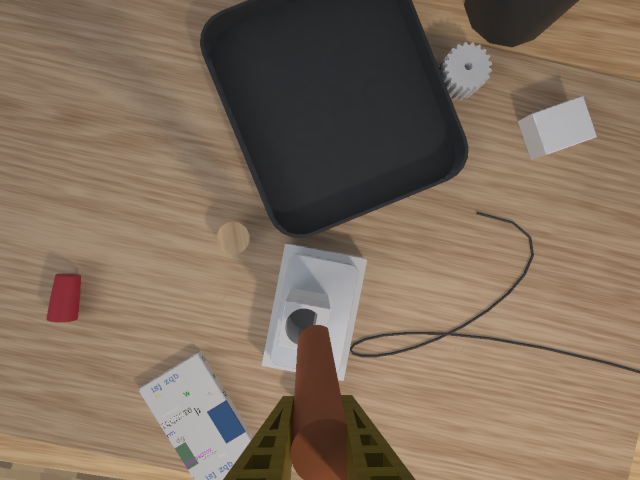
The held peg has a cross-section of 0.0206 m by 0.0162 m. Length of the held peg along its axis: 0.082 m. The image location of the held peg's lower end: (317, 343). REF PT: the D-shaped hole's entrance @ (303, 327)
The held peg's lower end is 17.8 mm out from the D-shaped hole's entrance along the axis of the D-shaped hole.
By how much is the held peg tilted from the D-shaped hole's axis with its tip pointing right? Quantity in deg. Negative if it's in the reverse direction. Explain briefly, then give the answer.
Tip at (317, 343)
50 mm back along its center line: (321, 393)
If it were straight, that would be at (317, 386)
The difference has a component of 4.3 px right
At about 2.62 px/mm, that's 4.3 / 2.62 = 1.6 mm
Its tail end leans asin(1.6 / 50) = 2° that way, so its tip points left
Answer: -2
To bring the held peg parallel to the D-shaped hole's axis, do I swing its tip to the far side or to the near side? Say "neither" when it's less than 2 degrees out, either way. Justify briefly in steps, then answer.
If it were straight, the held peg would be seen about 18° from end-on
It's seen about 22° from end-on
Its tail end leans 22 - 18 = 4° to the far side, so its tip points to the near side
Answer: Far side
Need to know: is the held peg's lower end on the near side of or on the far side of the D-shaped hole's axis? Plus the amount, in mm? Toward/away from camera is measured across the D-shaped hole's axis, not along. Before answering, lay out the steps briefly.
Tip at (317, 343), D-shaped hole at (303, 327)
Gap along the axis ≈ 17.8 mm
Pushed straight in, it lands at (316, 333)
Its miss has a component of 5.9 px to the far side
Scale that way ≈ 1.72 px/mm
Offset = 5.9 / 1.72 = 3.4 mm
Answer: 3.4 mm to the far side
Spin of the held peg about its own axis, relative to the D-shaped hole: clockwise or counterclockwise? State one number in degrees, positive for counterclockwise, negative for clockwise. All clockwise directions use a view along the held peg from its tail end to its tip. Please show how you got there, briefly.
Across its tip, its midline runs from (301, 344) to (332, 343)
Matched to the D-shaped hole, that would run from (301, 341) to (331, 346)
So it's rolled about 11° counterclockwise
Answer: 11
